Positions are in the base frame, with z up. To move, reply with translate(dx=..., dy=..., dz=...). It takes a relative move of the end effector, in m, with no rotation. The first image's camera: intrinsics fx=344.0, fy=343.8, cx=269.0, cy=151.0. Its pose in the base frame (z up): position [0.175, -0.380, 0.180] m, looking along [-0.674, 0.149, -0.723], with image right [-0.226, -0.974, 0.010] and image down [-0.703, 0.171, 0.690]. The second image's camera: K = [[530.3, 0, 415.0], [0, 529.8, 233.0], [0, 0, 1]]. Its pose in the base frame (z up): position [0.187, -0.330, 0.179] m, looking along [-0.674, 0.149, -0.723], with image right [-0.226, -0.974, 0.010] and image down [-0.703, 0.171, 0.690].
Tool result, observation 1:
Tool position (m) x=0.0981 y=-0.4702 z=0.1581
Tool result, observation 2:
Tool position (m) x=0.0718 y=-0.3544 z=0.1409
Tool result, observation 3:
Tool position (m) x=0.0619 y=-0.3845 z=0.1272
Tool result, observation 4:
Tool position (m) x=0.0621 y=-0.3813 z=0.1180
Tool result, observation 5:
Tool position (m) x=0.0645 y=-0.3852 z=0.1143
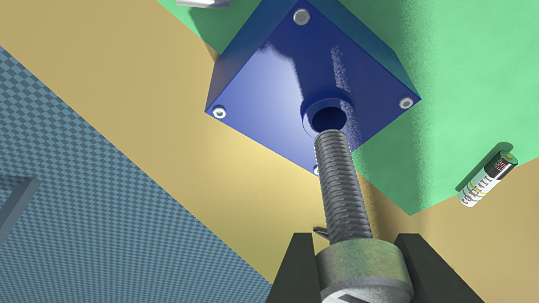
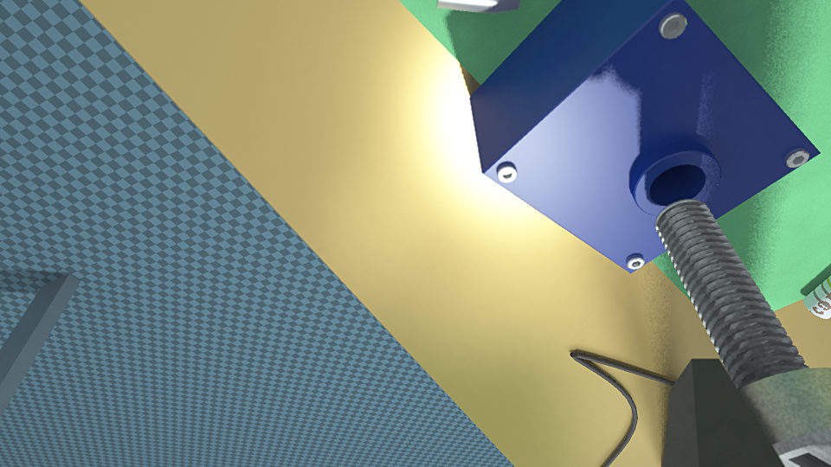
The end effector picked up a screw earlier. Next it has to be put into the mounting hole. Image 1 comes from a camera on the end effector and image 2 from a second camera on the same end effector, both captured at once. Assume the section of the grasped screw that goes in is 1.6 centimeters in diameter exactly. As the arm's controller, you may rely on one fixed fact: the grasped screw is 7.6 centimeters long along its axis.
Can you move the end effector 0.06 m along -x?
translate(dx=-0.0600, dy=0.0000, dz=0.0000)
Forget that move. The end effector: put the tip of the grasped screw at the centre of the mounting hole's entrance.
translate(dx=0.0056, dy=-0.0013, dz=-0.0080)
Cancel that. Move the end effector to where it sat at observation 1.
translate(dx=0.0336, dy=-0.0850, dz=0.0438)
